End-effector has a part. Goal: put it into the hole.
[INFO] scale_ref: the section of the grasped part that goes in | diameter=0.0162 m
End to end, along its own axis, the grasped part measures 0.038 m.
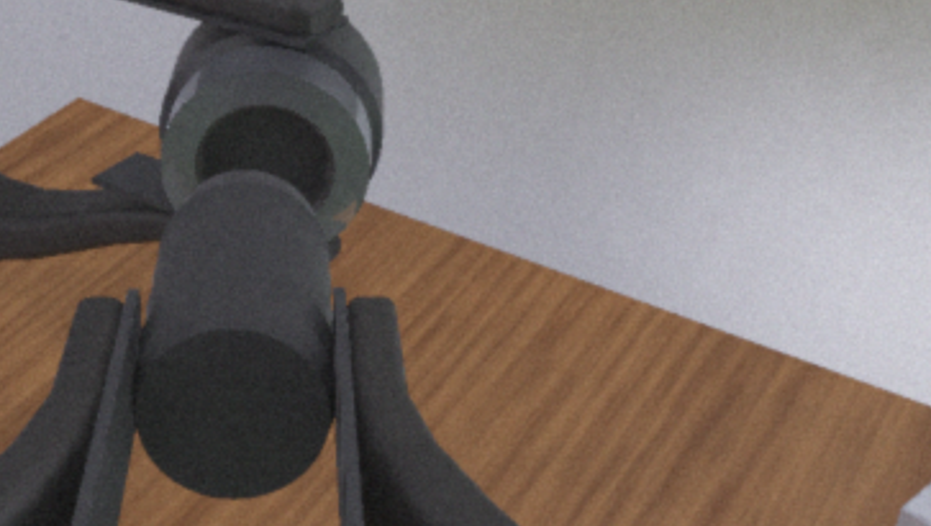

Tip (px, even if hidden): (245, 235)
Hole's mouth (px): (264, 168)
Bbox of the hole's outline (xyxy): [200, 110, 328, 224]
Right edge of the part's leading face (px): (314, 246)
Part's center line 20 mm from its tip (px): (239, 318)
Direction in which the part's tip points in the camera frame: [0.00, -0.36, 0.93]
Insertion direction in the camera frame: [0.06, -0.47, 0.88]
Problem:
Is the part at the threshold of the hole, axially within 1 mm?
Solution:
No
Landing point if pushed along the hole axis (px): (263, 137)
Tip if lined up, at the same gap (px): (247, 269)
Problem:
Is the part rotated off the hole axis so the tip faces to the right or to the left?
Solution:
Left
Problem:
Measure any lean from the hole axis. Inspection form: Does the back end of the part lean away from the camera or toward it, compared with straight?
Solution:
The back end leans 7° toward the camera.
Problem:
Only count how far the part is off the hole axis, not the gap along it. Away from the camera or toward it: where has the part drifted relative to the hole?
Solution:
Toward it
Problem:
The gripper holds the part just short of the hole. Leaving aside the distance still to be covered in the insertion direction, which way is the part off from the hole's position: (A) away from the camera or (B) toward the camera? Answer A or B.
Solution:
B
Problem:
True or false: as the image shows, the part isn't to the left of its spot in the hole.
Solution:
False
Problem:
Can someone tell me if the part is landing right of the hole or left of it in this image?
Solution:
It's landing left of it.
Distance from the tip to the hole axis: 4 mm
